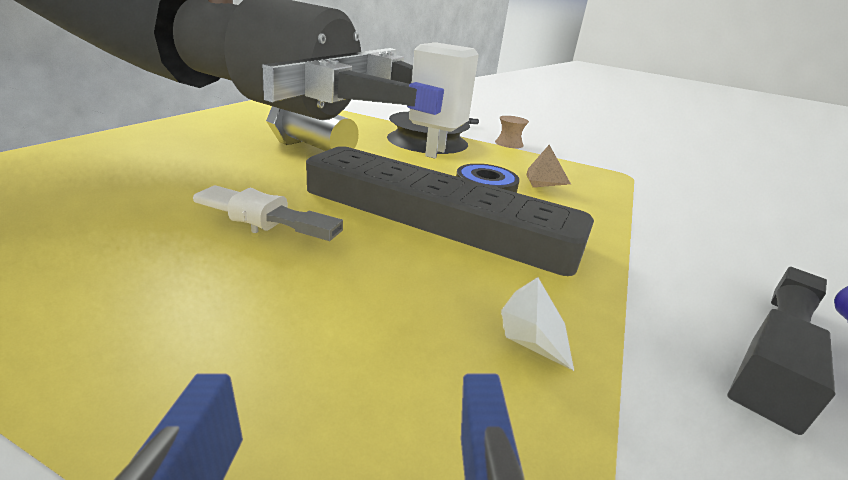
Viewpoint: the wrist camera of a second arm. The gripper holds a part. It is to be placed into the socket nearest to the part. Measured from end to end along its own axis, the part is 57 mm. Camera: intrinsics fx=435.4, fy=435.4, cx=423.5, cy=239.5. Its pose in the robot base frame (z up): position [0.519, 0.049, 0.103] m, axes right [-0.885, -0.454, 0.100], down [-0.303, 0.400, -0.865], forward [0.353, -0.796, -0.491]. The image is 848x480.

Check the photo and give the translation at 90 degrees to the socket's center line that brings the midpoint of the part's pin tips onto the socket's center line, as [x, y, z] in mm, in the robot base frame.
[-0.3, -9.1, 0.0]
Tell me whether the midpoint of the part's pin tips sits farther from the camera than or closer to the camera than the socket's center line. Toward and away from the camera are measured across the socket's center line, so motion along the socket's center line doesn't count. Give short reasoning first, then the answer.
Leading end at (435, 154), socket at (438, 184)
Gap along the axis ≈ 21.1 mm
Pushed straight in, it lands at (431, 188)
Its miss has a component of 5.2 px closer to the camera
Scale that way ≈ 0.63 px/mm
Offset = 5.2 / 0.63 = 8.3 mm
Final answer: closer
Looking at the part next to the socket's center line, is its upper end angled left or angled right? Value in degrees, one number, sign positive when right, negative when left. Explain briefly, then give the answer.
Leading end at (435, 154)
50 mm back along its center line: (446, 61)
If it were straight, that would be at (446, 61)
The difference has a component of 0.0 px right
At about 1.94 px/mm, that's 0.0 / 1.94 = 0.0 mm
Its upper end leans asin(0.0 / 50) = 0° that way
Final answer: 0
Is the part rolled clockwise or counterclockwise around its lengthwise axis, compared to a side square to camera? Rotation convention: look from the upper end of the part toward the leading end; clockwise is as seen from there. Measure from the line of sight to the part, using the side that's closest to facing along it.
clockwise
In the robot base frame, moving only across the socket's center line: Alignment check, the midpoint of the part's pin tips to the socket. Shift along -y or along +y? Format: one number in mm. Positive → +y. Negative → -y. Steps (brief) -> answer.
Move right ≈ 3.8 mm, along [-0.92, -0.40, 0.00]
Move farther from the camera ≈ 8.3 mm, along [0.40, -0.92, 0.00]
y: 3.8 × -0.4 + 8.3 × -0.92 = -9.2 mm
Final answer: -9.2
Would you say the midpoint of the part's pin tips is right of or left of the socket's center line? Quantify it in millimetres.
3.8 mm left
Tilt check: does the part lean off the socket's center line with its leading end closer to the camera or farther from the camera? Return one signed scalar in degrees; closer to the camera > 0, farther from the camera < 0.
0
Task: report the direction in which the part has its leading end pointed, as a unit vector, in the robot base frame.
[0.00, 0.00, -1.00]
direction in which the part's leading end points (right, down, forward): [-0.10, 0.87, 0.49]
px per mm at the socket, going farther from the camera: 0.6
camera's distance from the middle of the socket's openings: 26.9 cm
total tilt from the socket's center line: 0°
